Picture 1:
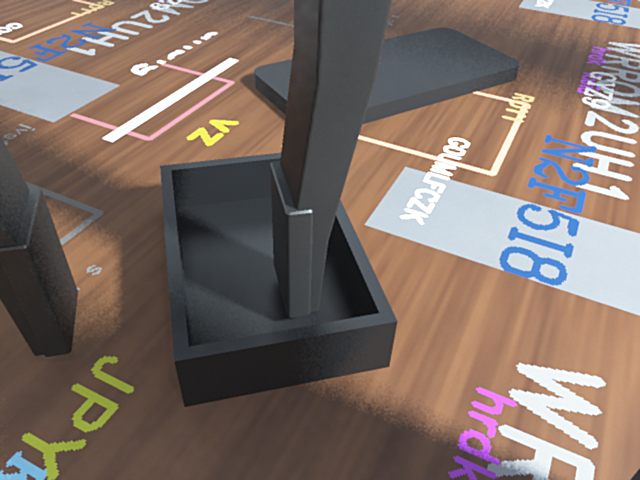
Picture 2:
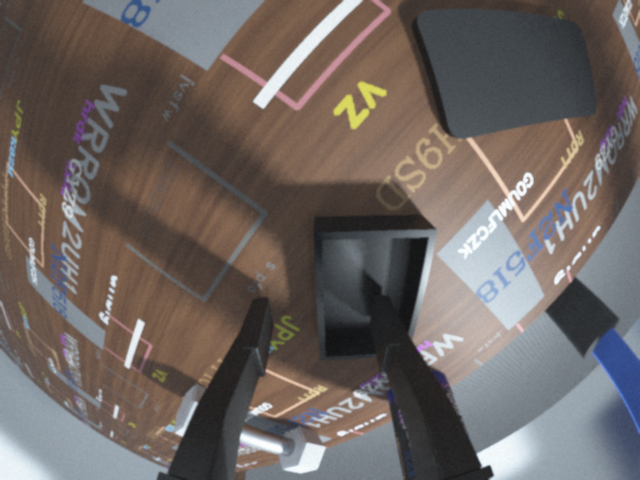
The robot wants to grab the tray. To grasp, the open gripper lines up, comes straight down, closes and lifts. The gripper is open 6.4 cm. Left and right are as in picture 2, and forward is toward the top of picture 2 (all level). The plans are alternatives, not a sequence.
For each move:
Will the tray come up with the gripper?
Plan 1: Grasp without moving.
Yes
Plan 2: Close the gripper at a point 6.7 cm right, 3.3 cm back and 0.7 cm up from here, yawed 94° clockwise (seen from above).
No
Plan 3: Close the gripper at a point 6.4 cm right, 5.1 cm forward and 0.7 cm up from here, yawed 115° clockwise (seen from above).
No
